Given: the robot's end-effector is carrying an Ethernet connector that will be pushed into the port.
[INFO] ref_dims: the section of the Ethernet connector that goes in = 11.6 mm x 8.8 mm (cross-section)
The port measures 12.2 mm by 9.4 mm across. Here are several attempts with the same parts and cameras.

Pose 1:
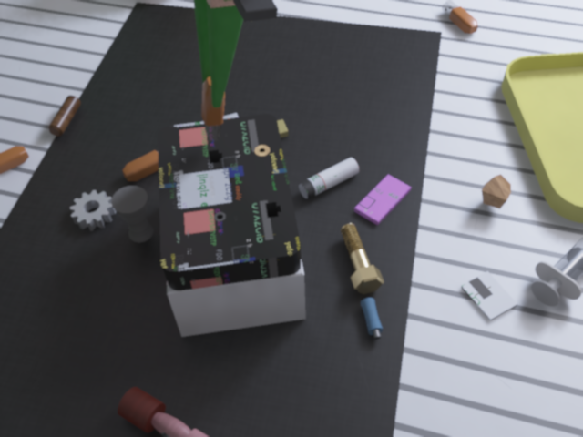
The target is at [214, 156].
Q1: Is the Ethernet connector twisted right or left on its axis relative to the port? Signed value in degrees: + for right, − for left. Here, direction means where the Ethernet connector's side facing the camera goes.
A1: 7.5
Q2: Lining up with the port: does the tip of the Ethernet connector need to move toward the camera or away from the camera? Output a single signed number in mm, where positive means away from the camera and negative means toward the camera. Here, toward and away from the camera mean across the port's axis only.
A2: -9.0
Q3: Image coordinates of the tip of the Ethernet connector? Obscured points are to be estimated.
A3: [211, 135]
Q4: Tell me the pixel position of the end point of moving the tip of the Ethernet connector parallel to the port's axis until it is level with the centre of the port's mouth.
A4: [213, 147]

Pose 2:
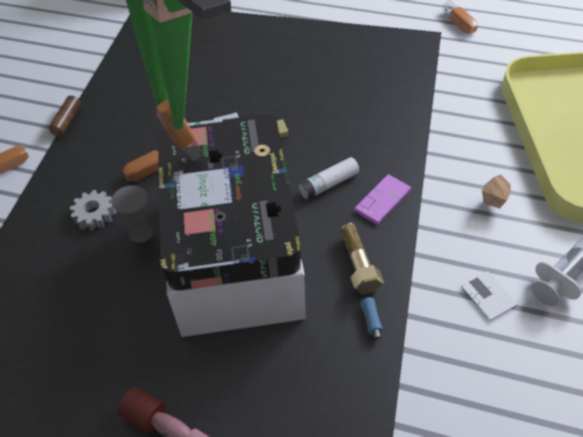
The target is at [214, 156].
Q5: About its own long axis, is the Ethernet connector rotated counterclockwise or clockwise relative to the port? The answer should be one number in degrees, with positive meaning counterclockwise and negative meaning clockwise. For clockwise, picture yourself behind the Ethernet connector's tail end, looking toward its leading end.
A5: 28.8
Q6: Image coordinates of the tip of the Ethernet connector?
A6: [193, 154]
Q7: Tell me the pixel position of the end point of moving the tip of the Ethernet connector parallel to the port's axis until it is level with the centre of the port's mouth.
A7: [194, 159]

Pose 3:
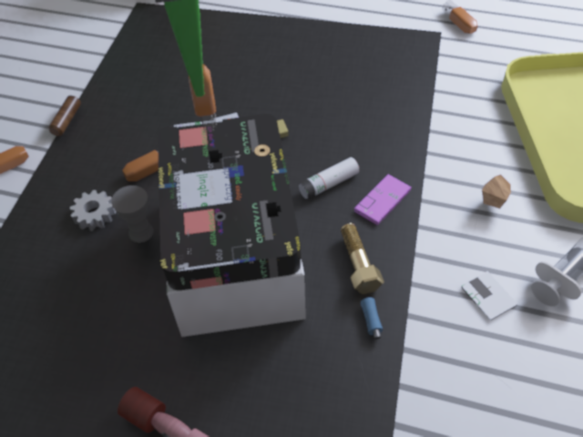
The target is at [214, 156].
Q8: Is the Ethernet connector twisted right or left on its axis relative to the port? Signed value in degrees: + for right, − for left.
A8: 0.0
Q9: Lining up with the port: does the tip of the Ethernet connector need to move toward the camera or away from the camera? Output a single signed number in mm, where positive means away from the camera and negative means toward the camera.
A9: 0.0
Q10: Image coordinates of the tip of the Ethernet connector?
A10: [208, 125]
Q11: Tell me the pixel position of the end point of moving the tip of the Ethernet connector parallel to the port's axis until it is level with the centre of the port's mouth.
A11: [214, 156]

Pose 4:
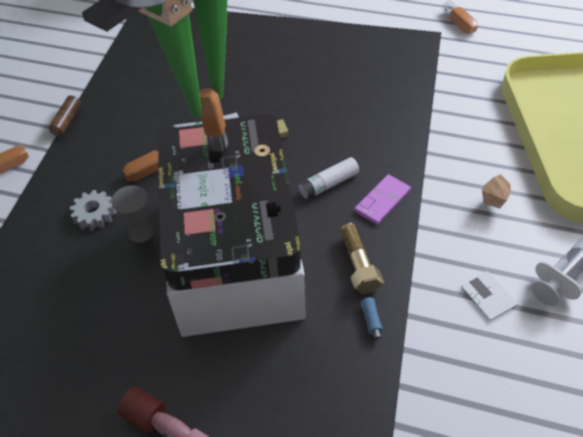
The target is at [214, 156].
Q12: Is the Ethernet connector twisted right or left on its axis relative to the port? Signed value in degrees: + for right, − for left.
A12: -14.4
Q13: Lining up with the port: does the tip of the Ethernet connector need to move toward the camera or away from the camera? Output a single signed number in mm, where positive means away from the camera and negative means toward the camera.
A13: -9.2
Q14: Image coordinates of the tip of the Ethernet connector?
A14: [219, 145]
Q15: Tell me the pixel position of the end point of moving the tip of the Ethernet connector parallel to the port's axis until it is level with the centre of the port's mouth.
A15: [219, 146]

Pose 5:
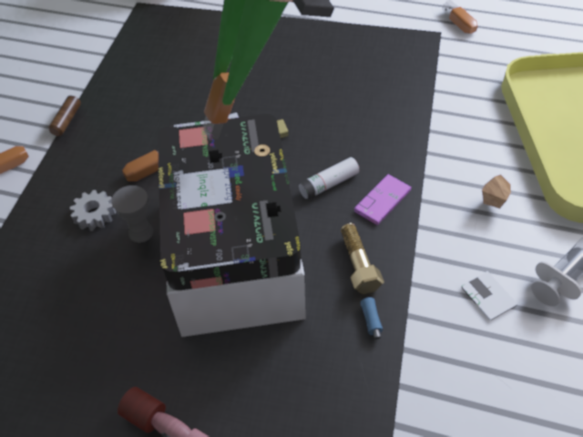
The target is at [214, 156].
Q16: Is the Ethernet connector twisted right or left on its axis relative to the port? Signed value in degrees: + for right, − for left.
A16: 20.0
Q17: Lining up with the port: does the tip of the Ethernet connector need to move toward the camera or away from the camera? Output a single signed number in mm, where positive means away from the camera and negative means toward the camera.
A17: -0.2
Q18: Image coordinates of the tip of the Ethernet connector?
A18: [210, 133]
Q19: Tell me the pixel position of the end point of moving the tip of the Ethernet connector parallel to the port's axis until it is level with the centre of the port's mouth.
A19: [214, 156]

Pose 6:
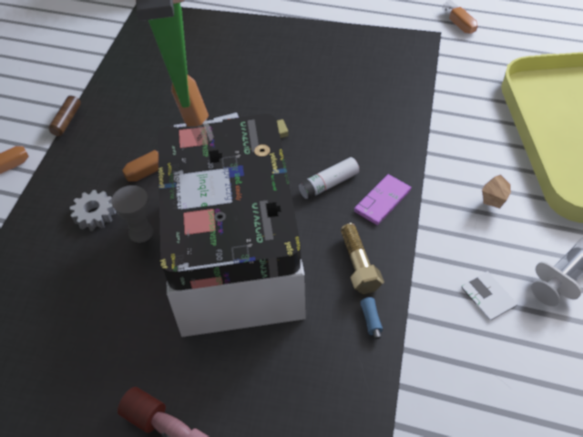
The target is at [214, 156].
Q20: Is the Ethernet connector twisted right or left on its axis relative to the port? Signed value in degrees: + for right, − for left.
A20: -26.9
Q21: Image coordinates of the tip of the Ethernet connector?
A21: [205, 139]
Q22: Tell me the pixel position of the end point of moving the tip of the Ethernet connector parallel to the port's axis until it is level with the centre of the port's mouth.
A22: [208, 157]

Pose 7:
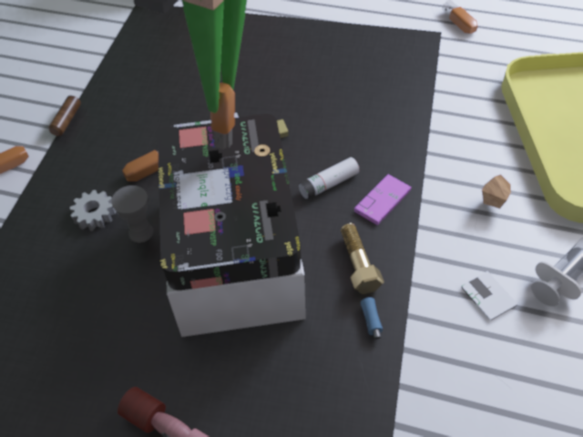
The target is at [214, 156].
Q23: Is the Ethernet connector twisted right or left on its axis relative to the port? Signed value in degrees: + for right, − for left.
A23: -31.5
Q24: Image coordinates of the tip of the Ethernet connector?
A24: [223, 143]
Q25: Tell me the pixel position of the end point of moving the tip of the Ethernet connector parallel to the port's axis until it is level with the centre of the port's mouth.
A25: [225, 155]

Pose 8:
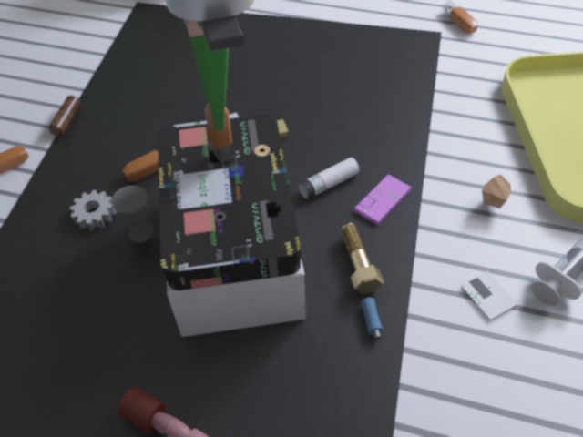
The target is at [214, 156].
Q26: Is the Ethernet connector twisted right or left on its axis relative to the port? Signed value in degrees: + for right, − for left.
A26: 21.6
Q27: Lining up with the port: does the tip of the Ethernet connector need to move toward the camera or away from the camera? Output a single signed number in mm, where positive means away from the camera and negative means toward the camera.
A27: 1.5
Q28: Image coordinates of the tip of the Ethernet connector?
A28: [221, 156]
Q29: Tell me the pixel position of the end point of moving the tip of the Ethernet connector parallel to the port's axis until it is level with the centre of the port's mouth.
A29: [222, 156]
